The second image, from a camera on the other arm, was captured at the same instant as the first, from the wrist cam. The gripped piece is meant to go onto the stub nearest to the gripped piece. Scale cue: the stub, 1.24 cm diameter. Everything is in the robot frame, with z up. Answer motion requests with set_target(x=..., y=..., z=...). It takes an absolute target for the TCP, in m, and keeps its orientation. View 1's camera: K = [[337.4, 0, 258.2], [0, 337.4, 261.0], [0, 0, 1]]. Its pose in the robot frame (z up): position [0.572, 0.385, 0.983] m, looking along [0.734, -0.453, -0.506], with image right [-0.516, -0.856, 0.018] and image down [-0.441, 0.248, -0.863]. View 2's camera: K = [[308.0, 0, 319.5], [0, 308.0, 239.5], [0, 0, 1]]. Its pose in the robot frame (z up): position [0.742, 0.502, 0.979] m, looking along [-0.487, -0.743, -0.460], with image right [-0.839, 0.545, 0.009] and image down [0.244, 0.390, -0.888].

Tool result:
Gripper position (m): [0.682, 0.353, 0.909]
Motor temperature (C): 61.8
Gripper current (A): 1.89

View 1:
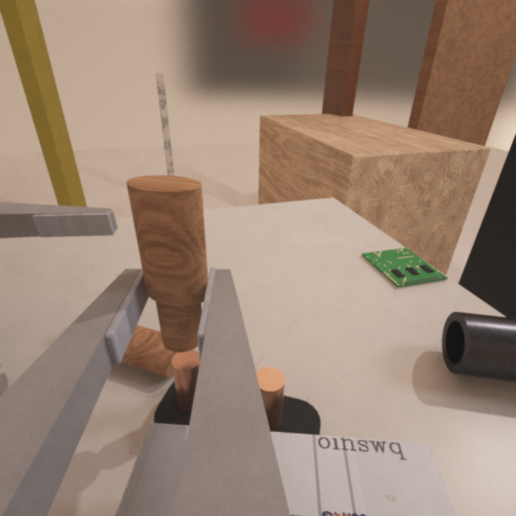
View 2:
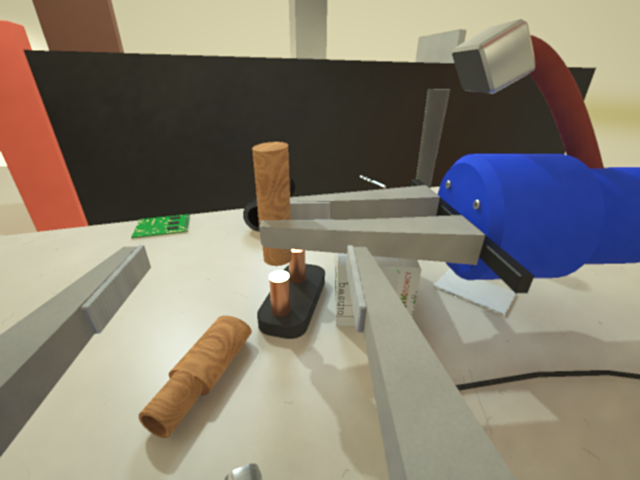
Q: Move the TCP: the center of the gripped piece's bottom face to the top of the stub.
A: set_target(x=0.682, y=0.353, z=0.897)
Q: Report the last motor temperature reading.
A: 61.8 C
